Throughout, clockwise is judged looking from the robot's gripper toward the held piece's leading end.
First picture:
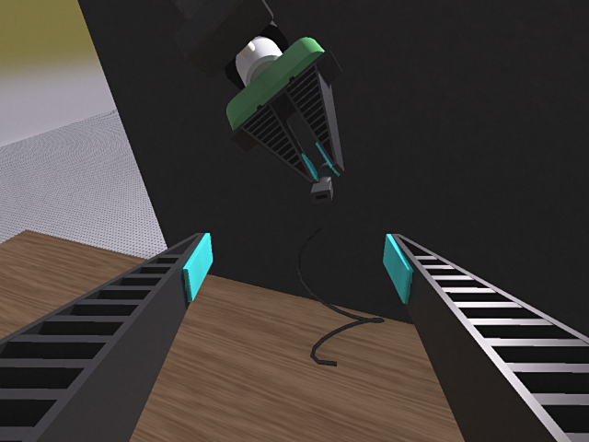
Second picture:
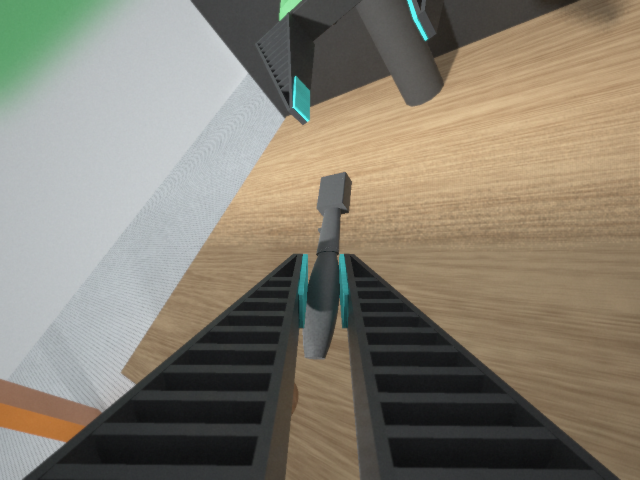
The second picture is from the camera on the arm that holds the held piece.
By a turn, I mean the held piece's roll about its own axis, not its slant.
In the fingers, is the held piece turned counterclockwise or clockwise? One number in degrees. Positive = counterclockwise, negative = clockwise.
26
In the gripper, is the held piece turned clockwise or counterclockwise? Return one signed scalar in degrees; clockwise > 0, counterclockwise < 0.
-26
